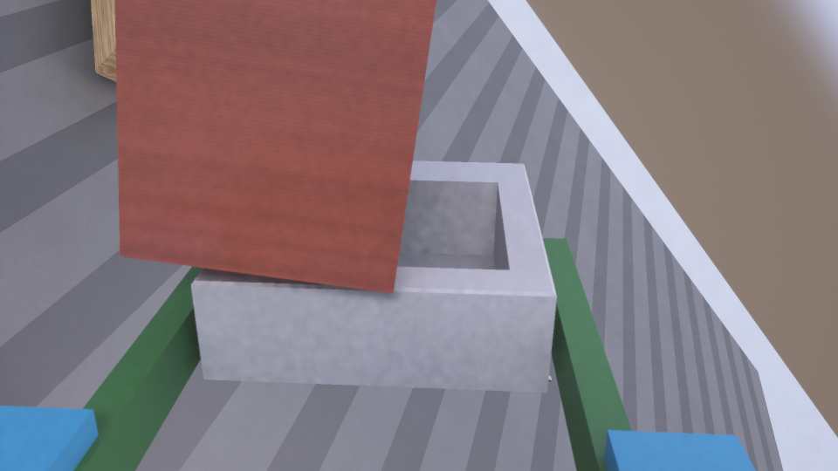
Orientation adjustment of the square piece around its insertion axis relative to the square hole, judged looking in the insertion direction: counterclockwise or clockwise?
clockwise
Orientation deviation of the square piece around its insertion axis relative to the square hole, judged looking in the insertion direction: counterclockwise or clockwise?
counterclockwise
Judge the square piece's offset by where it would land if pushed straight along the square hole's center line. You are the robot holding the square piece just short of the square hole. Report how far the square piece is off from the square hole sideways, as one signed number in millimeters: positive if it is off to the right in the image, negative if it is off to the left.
-21 mm
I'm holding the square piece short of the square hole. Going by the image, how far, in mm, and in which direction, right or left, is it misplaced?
21 mm, left
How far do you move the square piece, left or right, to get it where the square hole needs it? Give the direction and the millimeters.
21 mm right
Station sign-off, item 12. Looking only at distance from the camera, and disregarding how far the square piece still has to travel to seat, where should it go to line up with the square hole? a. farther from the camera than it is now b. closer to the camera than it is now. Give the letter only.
a
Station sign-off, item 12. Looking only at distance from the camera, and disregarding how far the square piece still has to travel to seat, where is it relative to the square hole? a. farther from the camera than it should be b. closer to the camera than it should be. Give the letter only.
b
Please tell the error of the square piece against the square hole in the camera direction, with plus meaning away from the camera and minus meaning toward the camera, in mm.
-10 mm
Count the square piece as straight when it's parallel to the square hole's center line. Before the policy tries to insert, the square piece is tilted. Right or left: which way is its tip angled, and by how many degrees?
Left, 8 degrees
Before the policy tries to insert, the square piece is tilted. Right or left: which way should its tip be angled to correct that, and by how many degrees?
Right, 8 degrees
